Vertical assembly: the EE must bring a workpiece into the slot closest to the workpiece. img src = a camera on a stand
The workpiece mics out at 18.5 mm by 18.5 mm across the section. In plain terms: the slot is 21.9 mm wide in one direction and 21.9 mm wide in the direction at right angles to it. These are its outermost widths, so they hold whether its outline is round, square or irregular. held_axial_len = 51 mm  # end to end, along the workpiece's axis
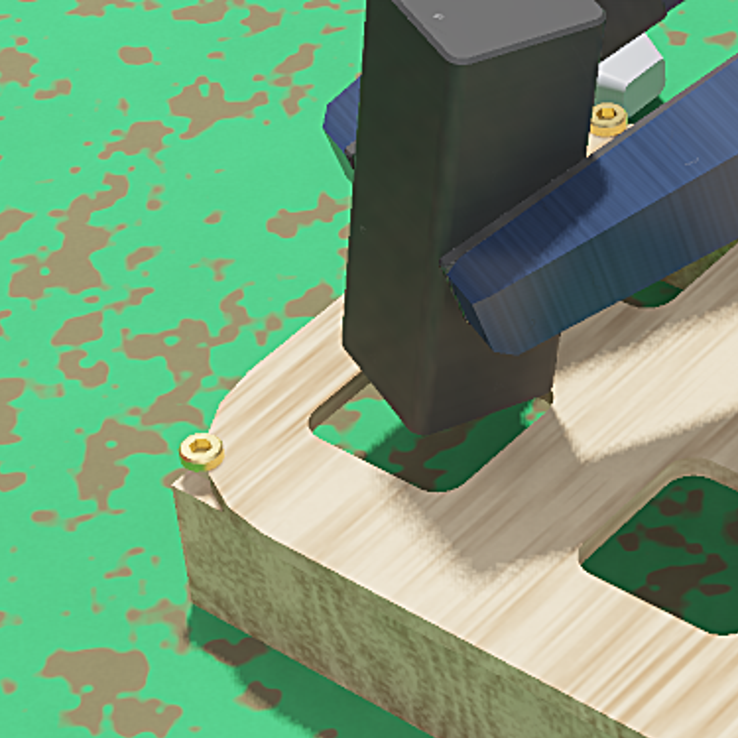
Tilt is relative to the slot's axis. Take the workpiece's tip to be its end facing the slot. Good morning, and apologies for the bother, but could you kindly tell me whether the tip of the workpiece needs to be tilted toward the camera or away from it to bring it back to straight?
Toward
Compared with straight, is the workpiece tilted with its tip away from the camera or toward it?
It's tilted with its tip away from the camera.
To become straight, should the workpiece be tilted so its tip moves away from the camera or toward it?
It should be tilted so its tip moves toward the camera.
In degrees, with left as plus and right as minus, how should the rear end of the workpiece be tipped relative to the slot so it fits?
+8°
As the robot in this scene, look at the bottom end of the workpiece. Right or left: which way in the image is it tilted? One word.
left
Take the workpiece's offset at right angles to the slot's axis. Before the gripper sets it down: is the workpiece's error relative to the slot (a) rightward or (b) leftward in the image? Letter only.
a
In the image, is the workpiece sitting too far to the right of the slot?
Yes
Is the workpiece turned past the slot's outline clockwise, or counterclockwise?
clockwise
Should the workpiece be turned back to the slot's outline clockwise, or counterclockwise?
counterclockwise
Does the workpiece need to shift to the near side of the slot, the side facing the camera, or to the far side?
near
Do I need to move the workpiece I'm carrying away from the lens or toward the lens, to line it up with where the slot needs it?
I need to move it toward the lens.
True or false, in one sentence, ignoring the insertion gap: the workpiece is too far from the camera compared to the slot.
True, it is too far from the camera.
